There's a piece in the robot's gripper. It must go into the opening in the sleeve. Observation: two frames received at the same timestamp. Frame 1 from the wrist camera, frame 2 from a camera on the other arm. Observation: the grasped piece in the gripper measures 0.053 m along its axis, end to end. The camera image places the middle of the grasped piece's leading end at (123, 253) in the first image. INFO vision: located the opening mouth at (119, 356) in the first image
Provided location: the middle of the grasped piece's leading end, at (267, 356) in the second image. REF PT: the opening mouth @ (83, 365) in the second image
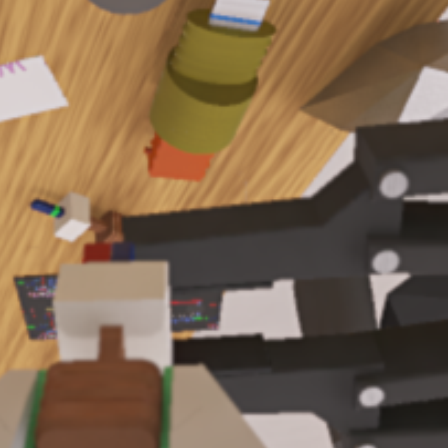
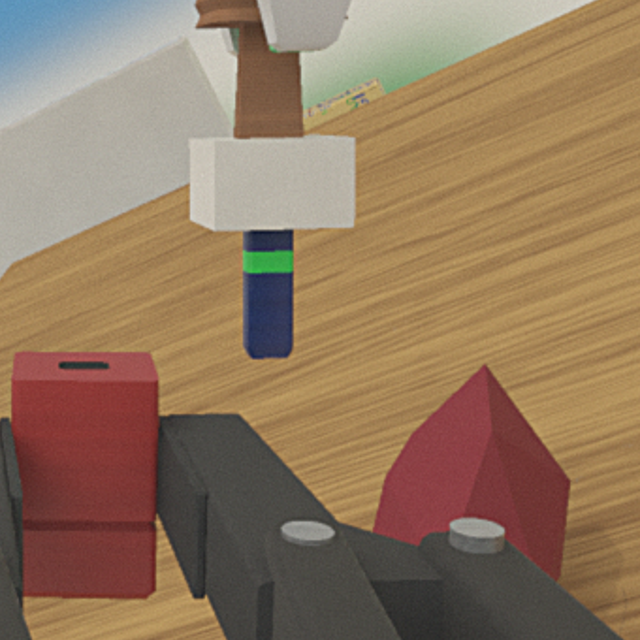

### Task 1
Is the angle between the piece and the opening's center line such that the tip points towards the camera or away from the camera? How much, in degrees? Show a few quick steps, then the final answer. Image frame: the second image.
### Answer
If it were straight, the piece would be seen about 77° from end-on
It's seen about 79° from end-on
Its back end leans 79 - 77 = 2° away from the camera, so its tip points towards the camera
So: 2 degrees towards

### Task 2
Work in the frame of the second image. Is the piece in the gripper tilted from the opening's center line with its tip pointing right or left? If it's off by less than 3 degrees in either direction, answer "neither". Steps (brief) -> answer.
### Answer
Tip at (267, 356)
30 mm back along its center line: (268, 108)
If it were straight, that would be at (274, 108)
The difference has a component of 5.8 px left
At about 8.67 px/mm, that's 5.8 / 8.67 = 0.7 mm
Its back end leans asin(0.7 / 30) = 1° that way, so its tip points right
So: neither

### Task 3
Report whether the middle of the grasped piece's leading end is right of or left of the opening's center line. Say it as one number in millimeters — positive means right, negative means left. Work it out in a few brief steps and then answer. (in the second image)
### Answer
Tip at (267, 356), opening at (83, 365)
Gap along the axis ≈ 1.4 mm
Pushed straight in, it lands at (267, 367)
Its miss has a component of 183.7 px right
Scale that way ≈ 8.27 px/mm
Offset = 183.7 / 8.27 = 22.2 mm
So: 22.2

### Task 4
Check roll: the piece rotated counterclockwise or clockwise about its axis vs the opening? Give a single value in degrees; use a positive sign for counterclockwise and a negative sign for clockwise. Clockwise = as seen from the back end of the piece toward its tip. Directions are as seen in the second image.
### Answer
5

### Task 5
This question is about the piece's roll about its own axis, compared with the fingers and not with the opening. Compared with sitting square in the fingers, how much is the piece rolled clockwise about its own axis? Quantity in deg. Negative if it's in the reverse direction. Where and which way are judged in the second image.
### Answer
0

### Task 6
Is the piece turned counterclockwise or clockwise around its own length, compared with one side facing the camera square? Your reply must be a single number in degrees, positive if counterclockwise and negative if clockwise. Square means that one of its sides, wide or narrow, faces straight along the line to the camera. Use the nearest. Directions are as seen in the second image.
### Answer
13
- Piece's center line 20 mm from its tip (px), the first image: (116, 321)
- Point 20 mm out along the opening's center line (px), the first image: (117, 427)
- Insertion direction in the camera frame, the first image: [-0.05, -0.57, 0.82]
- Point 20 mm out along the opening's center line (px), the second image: (84, 204)
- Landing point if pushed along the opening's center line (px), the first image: (123, 249)

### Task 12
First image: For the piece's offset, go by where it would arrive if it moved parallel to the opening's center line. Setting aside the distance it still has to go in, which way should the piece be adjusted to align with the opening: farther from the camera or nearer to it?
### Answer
Farther
